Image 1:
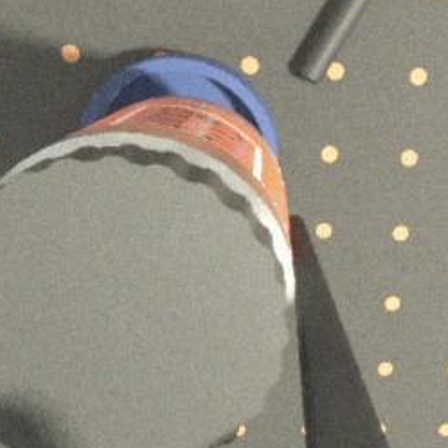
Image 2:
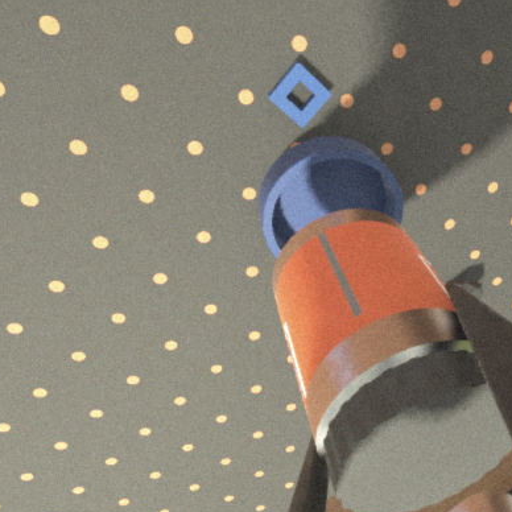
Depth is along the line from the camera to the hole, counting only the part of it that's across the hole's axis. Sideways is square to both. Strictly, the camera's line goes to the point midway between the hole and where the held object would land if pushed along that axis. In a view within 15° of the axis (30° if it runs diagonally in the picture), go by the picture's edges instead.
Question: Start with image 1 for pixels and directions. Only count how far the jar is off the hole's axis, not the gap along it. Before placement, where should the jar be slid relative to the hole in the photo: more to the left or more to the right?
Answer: It should be slid more to the left.
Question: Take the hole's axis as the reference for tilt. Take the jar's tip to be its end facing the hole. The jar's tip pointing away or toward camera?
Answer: away
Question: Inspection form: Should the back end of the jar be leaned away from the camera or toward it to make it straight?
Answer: The back end should be leaned 3° away from the camera.
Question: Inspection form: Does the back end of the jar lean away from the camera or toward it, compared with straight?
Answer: The back end leans 3° toward the camera.
